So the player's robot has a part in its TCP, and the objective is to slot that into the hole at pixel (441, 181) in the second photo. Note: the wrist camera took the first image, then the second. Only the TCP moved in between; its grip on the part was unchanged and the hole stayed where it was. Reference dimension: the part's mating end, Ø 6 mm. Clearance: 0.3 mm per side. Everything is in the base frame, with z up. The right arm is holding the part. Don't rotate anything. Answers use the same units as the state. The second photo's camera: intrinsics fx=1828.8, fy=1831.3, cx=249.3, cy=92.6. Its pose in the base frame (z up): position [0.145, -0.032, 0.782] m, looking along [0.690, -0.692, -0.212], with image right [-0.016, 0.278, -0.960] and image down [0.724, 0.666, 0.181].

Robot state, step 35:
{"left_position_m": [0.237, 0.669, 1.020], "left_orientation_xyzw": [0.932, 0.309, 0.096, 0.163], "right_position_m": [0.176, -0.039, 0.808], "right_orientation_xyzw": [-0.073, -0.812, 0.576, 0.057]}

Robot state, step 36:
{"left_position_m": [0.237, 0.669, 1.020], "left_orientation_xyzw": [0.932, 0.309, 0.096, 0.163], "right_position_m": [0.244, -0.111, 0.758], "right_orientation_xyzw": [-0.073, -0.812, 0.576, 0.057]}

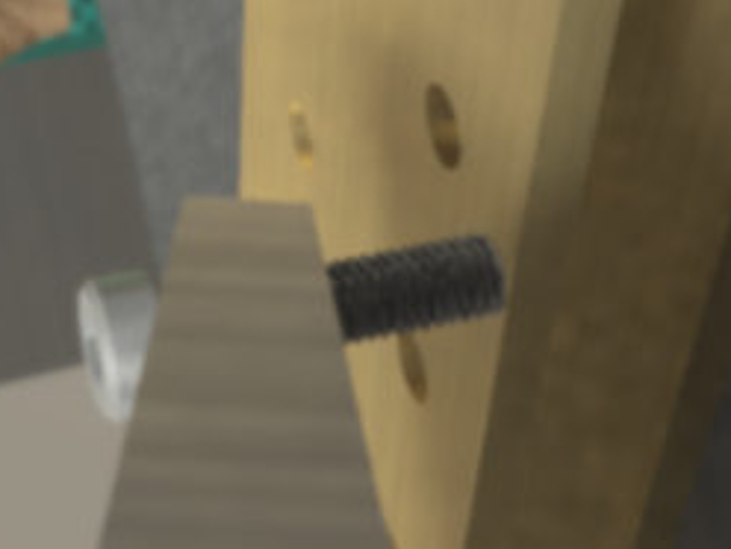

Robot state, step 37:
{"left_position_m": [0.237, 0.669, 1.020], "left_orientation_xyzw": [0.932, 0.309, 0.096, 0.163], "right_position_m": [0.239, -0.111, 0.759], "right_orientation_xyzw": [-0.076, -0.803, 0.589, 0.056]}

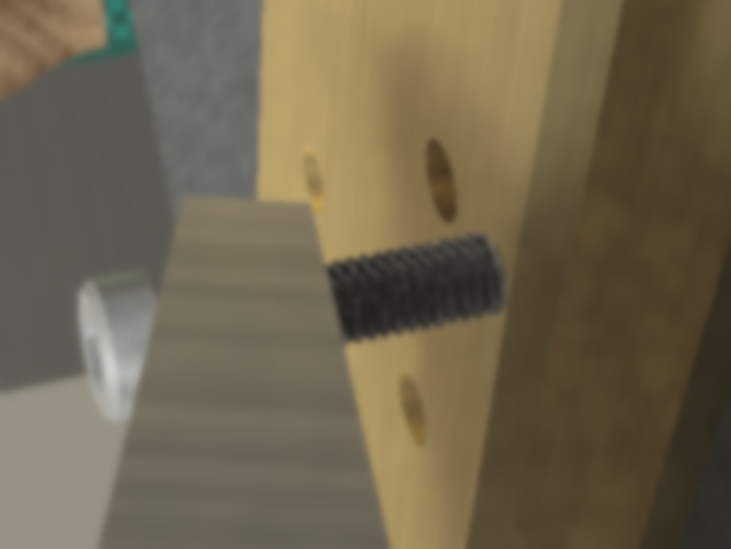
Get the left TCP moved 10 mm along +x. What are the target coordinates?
[0.247, 0.669, 1.020]
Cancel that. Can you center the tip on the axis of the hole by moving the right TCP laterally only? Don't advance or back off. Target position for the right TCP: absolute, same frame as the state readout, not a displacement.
[0.243, -0.124, 0.759]
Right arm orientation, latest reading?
[-0.076, -0.803, 0.589, 0.056]
